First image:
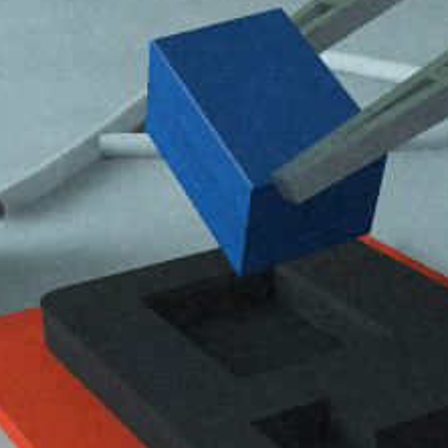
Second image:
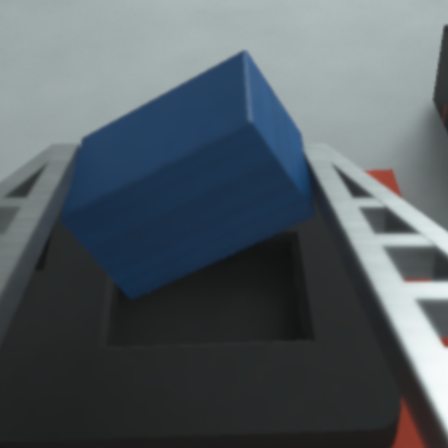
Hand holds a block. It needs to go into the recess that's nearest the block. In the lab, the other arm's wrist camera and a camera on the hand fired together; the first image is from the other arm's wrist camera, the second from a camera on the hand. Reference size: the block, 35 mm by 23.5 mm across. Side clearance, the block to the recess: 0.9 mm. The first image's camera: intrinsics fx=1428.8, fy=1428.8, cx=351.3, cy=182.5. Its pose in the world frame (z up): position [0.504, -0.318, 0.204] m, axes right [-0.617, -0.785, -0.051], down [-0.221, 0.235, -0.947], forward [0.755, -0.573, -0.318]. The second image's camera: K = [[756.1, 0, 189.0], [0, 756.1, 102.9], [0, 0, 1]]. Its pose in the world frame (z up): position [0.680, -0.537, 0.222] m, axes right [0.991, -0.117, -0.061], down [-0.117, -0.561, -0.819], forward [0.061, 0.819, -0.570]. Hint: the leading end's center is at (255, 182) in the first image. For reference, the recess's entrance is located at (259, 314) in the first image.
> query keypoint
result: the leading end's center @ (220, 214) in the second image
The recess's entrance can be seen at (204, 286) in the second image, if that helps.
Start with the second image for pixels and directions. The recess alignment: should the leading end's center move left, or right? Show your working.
Leading end at (220, 214), recess at (204, 286)
Gap along the axis ≈ 21.5 mm
Pushed straight in, it lands at (224, 297)
Its miss has a component of 19.1 px right
Scale that way ≈ 5.18 px/mm
Offset = 19.1 / 5.18 = 3.7 mm
Answer: left

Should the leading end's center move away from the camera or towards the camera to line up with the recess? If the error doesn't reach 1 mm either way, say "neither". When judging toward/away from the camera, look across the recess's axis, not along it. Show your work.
The second image: leading end at (220, 214), recess at (204, 286)
The first image: leading end at (255, 182), recess at (259, 314)
Let g be the gap along the axis, d the offset away from the second image's camera, and s the offset to the right in the second image
s ≈ 3.7 mm
In the second image it looks 11.9 mm out along the axis: 0.66 g + 0.75 d - 0.01 s = 11.9
In the first image it looks 21.5 mm out along the axis: 0.92 g - 0.18 d + 0.35 s = 21.5
Solving: g = 21.4 mm, d = -2.9 mm
Answer: away

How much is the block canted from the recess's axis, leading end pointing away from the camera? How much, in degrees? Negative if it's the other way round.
-6

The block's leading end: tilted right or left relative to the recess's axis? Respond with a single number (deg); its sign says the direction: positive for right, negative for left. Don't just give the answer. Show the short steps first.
Leading end at (220, 214)
20 mm back along its center line: (157, 132)
If it were straight, that would be at (215, 122)
The difference has a component of 59.2 px left
At about 6.16 px/mm, that's 59.2 / 6.16 = 9.6 mm
Its top leans asin(9.6 / 20) = 29° that way, so its leading end points right
Answer: 29
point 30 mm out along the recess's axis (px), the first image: (246, 141)
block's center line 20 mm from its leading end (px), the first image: (267, 93)
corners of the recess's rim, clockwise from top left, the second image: (116, 243), (292, 235), (307, 335), (105, 343)
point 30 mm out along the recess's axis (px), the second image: (196, 167)
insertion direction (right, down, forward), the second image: [0.06, 0.82, 0.57]
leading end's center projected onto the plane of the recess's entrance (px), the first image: (264, 302)

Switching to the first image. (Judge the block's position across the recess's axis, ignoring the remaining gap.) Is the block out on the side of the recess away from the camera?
Yes

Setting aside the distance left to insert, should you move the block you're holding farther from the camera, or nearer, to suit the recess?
Nearer
